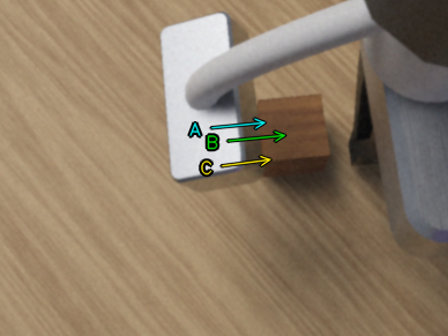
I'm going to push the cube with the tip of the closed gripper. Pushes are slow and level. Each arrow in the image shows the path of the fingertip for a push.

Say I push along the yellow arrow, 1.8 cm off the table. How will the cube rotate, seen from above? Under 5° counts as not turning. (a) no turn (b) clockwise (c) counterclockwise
c
